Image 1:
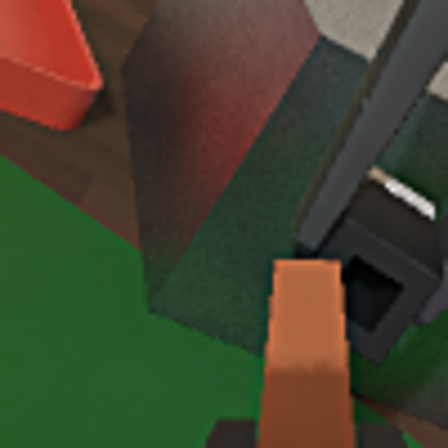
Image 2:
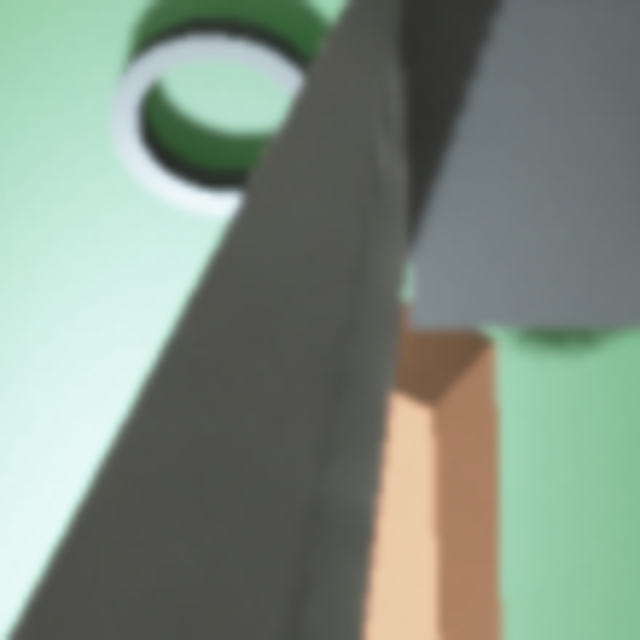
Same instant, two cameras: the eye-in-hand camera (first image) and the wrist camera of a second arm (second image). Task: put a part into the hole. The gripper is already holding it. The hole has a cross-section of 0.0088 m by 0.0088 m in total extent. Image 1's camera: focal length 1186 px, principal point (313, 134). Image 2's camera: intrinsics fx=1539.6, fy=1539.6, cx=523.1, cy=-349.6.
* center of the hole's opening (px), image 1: (362, 294)
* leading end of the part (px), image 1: (306, 291)
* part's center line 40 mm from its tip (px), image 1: (305, 422)
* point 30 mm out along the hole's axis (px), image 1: (359, 395)
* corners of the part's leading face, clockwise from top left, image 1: (275, 259), (339, 261), (337, 322), (274, 320)
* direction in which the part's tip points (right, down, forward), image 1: [0.00, -0.20, 0.98]
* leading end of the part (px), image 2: (417, 351)
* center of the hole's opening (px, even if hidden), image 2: (536, 244)
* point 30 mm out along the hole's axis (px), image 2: (535, 557)
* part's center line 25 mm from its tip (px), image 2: (425, 626)
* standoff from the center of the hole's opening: 9.9 mm
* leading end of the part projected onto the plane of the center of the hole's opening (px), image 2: (413, 241)
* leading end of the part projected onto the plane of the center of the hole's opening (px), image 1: (310, 263)

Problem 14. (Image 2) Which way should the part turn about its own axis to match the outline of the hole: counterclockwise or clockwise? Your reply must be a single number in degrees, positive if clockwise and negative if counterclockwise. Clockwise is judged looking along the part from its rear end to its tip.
32

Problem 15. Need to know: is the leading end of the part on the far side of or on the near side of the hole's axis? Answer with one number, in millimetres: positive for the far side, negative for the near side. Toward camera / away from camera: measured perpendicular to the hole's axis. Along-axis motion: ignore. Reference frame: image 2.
0.6

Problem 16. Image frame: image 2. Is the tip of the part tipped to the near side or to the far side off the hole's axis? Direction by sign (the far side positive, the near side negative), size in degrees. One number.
5

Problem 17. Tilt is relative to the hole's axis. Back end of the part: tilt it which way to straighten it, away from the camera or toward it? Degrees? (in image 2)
Away from the camera, 5°

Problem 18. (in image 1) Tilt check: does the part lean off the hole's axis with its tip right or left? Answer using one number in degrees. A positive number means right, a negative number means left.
-3

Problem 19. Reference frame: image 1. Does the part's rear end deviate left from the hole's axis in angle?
no

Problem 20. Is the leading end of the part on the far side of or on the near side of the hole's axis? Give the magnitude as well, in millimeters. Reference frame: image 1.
near side, 4.0 mm

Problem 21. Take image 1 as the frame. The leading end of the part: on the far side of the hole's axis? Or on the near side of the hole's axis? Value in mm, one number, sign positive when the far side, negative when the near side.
-4.0

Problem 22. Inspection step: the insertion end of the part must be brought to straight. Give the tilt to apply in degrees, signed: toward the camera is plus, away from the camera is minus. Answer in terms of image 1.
4°

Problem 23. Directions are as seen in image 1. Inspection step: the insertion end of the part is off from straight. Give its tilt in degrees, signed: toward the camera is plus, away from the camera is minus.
-4°
